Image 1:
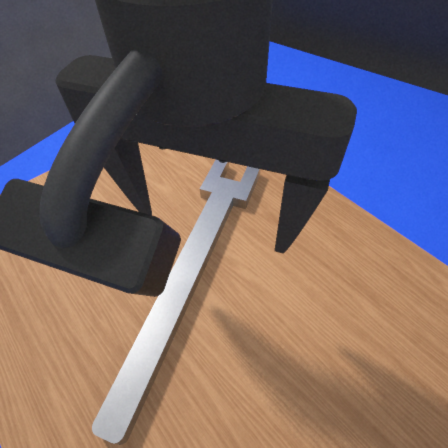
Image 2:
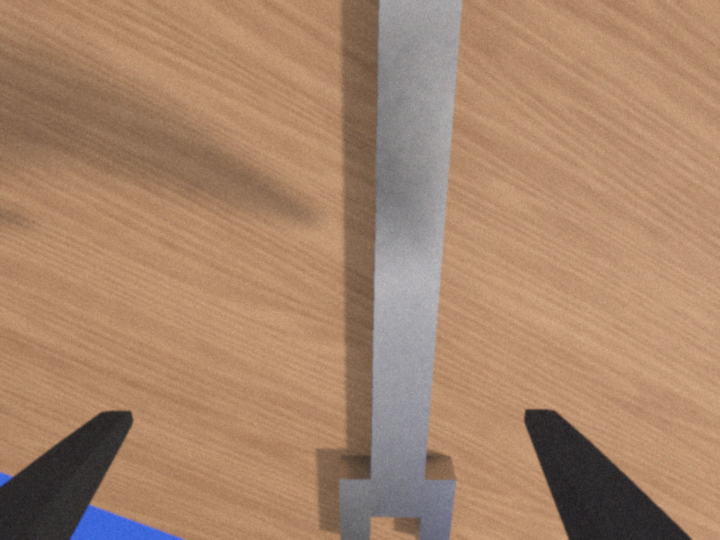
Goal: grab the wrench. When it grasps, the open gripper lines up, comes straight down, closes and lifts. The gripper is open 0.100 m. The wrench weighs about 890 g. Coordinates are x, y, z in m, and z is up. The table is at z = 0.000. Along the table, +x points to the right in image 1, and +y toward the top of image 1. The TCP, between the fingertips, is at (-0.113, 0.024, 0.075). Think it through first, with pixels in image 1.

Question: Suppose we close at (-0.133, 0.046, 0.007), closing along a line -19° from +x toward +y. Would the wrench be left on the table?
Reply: Open fingertips: (147, 242) and (244, 270)
Their height above the table: 0.007 m
Way in: clear.
The fingers overlap it by 0.007 m from their tips.
Width at the pads: 0.023 m
Once gripped, the pads press on it head-on.
Weight: about 890 g
Center of mass: (195, 255), 0.001 m horizontally from the middle of where it's gripped
The pads can hold that.
Answer: No.
